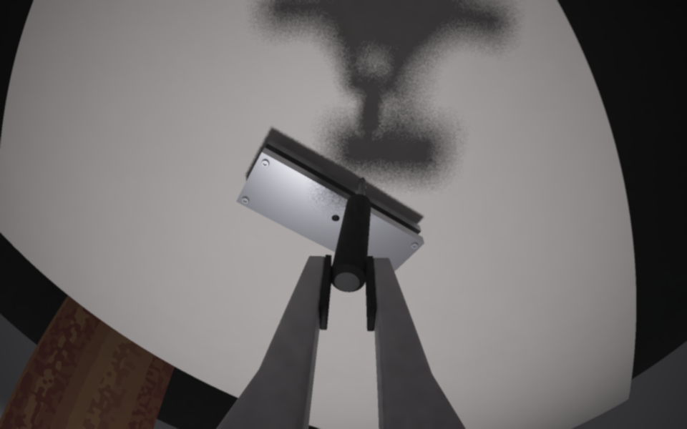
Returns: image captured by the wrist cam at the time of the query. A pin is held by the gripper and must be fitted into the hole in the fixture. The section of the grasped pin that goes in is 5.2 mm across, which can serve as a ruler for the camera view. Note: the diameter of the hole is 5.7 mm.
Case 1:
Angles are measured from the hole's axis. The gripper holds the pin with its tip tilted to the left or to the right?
The tip is tilted to the right.
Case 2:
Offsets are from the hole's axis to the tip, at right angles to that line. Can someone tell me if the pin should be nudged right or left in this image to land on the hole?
It should be nudged left.
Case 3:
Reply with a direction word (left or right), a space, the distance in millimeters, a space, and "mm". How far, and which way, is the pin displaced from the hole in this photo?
right 16.9 mm
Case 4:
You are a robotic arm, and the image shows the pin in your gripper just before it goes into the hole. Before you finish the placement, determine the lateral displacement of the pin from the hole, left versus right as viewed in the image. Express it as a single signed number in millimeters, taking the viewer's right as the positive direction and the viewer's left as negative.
+16.9 mm
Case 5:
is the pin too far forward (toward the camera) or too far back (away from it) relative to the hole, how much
too far forward, 36.3 mm
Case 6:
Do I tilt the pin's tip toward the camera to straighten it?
Yes.
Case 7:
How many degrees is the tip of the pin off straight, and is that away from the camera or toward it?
8°, away from the camera
